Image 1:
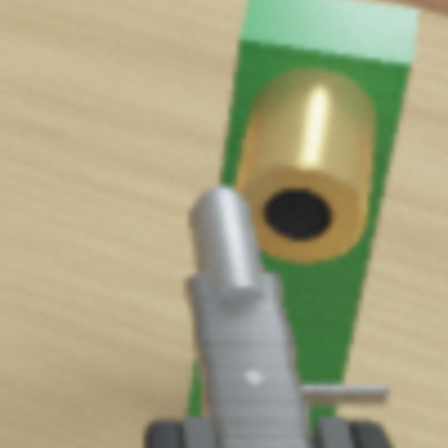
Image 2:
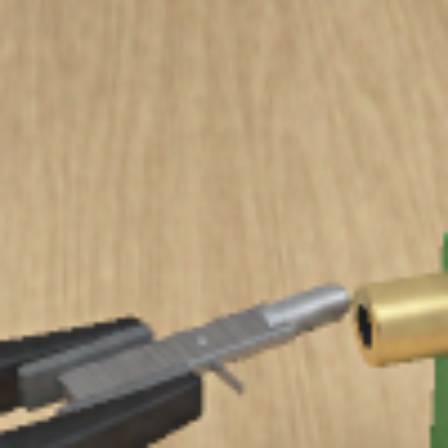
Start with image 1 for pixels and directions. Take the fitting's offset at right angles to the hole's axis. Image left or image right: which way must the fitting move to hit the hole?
Image right
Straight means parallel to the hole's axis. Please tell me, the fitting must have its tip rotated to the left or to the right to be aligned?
To the right.
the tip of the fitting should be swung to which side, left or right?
right
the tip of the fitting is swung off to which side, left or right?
left
